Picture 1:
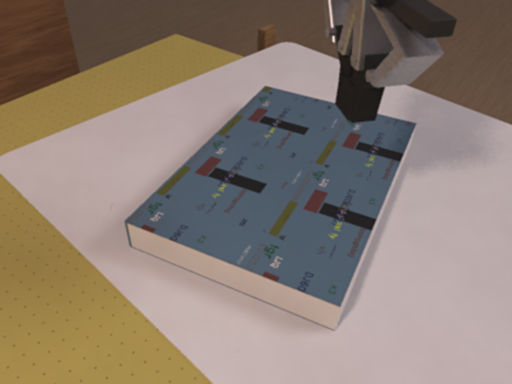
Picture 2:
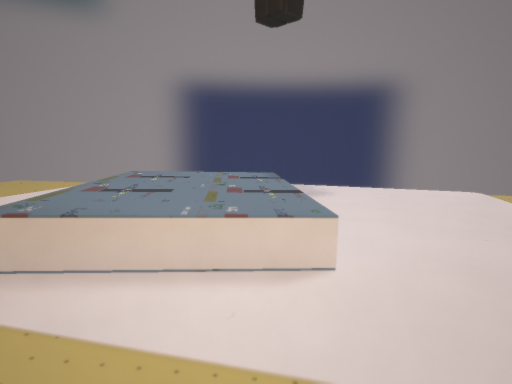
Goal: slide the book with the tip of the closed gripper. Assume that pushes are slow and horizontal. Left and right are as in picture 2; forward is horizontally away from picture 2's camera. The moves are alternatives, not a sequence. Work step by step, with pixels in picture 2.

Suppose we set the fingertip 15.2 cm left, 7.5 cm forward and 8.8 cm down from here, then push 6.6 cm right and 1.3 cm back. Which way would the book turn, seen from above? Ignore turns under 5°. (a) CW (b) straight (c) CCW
Center of mass: (191, 200)
Path: (58, 183) to (144, 187)
Looking along the push, its line passes 0.3 cm left of the center of mass.
That leaves almost no lever to turn it.
Answer: b

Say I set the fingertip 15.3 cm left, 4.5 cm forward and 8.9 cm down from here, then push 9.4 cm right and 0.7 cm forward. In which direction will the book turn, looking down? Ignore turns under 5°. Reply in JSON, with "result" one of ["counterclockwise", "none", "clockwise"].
Center of mass: (191, 200)
Path: (30, 190) to (180, 191)
The line of the push goes through the center of mass.
That leaves almost no lever to turn it.
Answer: {"result": "none"}

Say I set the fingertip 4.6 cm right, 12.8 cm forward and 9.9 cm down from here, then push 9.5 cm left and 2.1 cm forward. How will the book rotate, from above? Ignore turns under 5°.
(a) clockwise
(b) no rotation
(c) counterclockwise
Center of mass: (191, 200)
Path: (318, 192) to (213, 188)
Looking along the push, its line passes 9.4 cm right of the center of mass.
Pushing on the right turns it counterclockwise.
Answer: c
